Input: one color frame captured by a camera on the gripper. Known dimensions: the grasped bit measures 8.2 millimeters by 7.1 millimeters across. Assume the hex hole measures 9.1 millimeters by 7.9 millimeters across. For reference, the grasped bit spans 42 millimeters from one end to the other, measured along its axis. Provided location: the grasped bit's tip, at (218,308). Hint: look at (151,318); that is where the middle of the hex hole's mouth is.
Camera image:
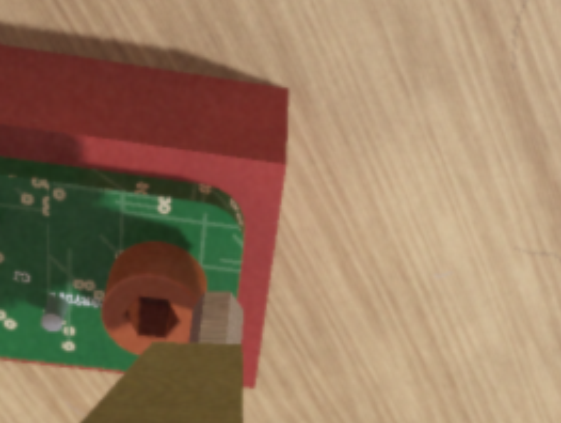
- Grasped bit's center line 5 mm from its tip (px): (216,325)
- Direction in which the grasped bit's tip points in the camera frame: [-0.05, -0.64, 0.76]
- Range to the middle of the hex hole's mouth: 18.8 cm
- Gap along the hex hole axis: 3.3 mm
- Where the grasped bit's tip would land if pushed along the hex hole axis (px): (219,297)
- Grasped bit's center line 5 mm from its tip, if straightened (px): (216,325)
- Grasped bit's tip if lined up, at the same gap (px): (149,329)

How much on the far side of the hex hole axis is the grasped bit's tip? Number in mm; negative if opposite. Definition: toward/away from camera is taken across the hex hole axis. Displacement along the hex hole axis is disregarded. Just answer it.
-6.5

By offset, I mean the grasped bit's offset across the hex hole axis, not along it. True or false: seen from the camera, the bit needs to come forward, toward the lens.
False

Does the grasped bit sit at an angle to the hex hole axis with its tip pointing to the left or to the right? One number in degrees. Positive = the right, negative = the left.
0

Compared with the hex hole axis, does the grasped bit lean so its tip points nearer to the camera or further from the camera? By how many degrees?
0°

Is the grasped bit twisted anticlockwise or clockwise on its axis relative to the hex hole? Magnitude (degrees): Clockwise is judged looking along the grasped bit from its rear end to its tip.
6° anticlockwise

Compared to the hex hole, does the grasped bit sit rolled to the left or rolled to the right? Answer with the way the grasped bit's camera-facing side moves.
Left
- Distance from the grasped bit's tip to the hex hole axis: 12.3 mm
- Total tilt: 1°
